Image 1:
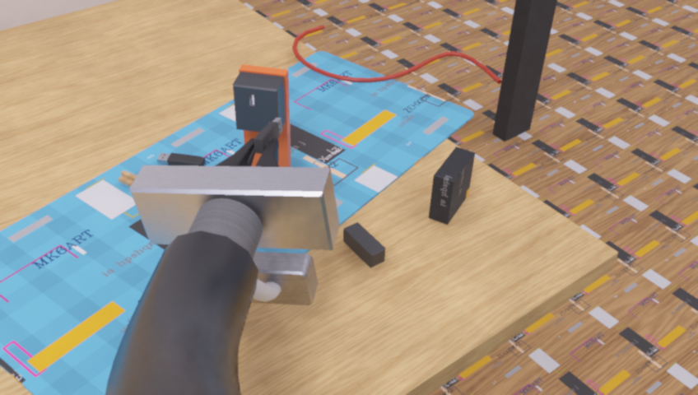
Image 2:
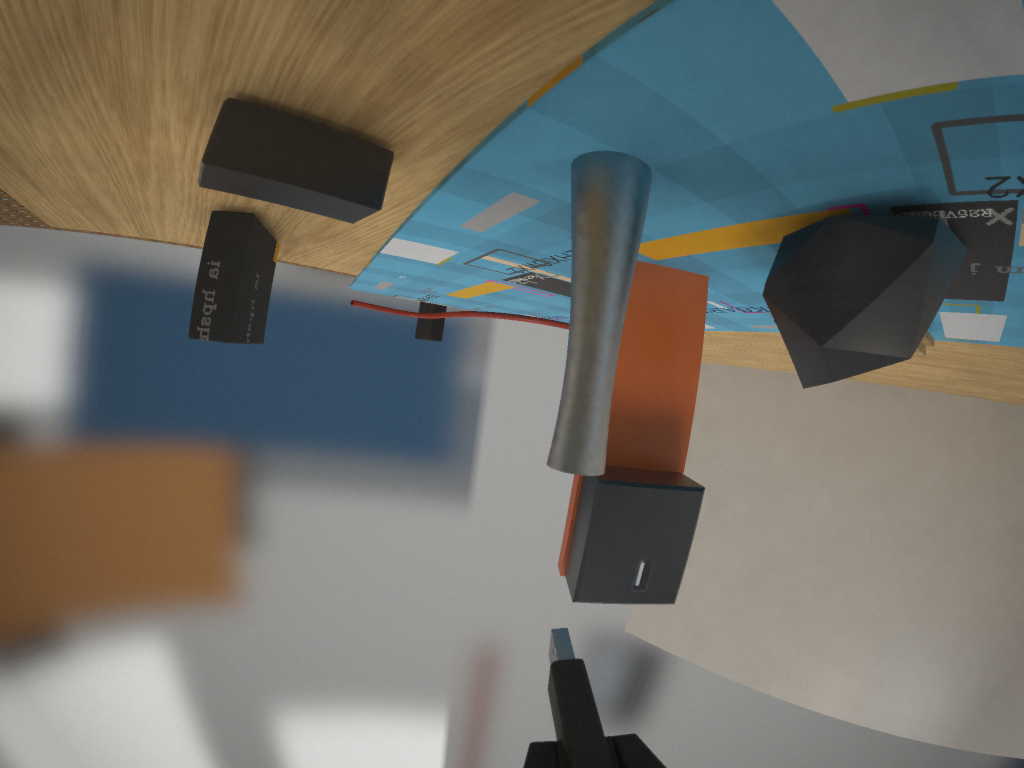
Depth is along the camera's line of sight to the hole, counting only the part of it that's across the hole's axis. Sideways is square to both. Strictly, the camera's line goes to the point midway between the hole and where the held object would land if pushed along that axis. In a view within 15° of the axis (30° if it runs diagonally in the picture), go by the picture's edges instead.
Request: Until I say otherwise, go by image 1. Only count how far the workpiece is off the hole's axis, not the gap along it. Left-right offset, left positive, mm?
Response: -30.7 mm
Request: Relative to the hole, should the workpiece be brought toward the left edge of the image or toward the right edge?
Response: It should be brought toward the left edge.
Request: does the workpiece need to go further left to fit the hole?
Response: yes
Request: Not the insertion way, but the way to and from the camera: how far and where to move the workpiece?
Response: 18.3 mm farther from the camera
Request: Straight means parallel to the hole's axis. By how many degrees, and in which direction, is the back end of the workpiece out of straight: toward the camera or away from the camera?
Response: 7.6°, toward the camera
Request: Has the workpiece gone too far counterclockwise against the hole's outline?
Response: Yes
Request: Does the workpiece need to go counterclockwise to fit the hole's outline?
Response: No
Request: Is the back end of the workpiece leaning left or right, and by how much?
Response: Left, 8.9°
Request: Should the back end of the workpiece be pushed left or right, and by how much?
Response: Right, 8.9°
